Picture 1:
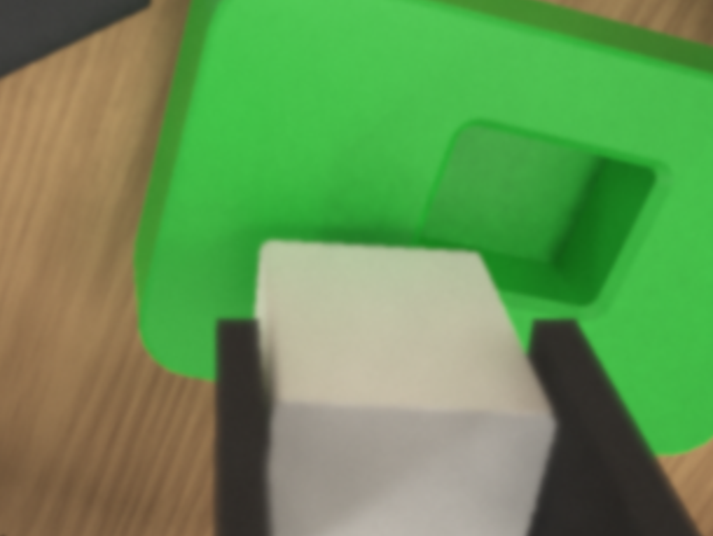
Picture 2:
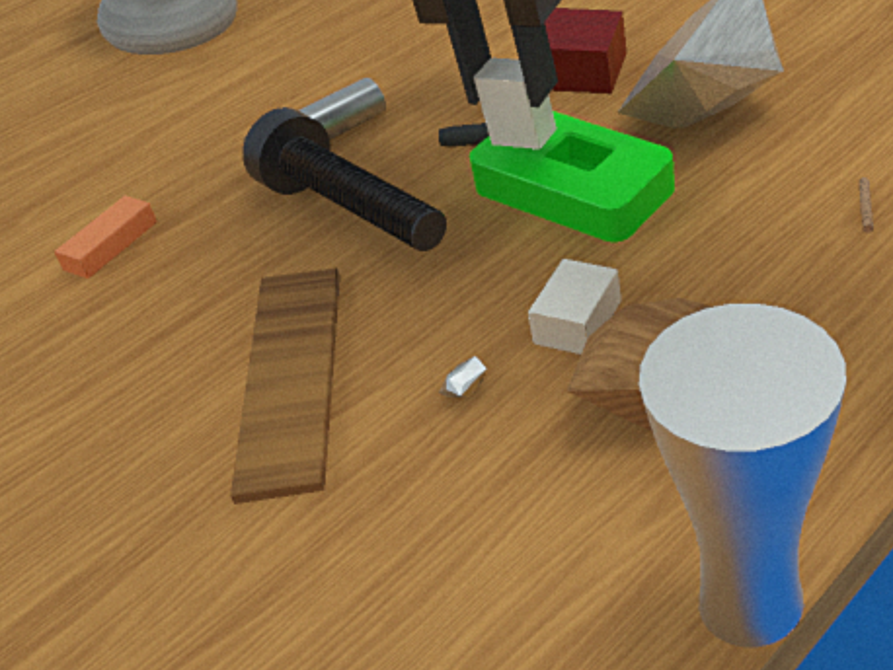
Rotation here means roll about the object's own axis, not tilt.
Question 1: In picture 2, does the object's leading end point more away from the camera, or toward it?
away

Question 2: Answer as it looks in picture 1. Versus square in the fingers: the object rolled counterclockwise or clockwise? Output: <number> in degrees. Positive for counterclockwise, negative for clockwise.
-3
